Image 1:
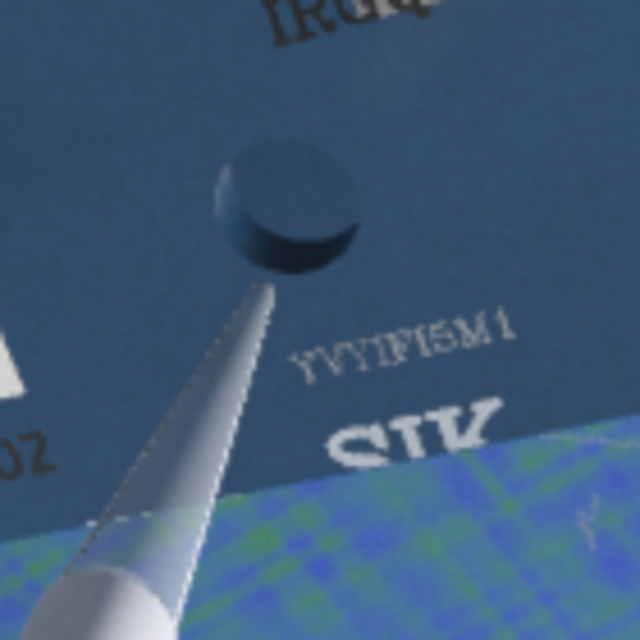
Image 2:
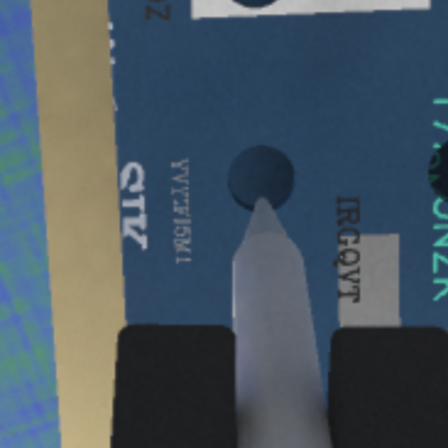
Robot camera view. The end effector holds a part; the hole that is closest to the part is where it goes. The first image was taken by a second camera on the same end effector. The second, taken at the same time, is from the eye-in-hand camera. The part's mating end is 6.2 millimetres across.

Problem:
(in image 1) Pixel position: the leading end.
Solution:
(263, 291)
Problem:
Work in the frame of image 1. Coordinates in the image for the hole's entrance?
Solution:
(287, 207)
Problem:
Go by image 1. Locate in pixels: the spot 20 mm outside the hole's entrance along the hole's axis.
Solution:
(183, 427)
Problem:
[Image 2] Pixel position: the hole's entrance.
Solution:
(261, 179)
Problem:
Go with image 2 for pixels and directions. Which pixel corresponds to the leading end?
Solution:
(262, 202)
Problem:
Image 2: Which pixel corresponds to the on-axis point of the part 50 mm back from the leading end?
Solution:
(273, 329)
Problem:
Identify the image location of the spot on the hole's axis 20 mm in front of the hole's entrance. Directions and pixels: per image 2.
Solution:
(264, 219)
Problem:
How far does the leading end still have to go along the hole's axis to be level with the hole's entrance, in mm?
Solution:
8.2 mm
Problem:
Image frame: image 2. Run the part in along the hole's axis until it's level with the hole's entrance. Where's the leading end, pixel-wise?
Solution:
(261, 187)
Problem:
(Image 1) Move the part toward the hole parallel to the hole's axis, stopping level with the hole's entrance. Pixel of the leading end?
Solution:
(303, 204)
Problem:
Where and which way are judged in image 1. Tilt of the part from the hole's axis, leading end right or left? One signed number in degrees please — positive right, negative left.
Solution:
0
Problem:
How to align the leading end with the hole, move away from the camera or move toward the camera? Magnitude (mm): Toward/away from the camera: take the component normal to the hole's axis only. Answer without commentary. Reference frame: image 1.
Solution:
away, 0.5 mm
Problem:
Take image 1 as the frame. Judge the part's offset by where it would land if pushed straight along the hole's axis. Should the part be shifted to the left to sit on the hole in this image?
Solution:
Yes
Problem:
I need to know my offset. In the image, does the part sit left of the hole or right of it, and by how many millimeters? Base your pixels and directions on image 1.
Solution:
Right of it, 0.7 mm
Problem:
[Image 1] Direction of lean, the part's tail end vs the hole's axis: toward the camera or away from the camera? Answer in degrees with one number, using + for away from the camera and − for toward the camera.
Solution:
0
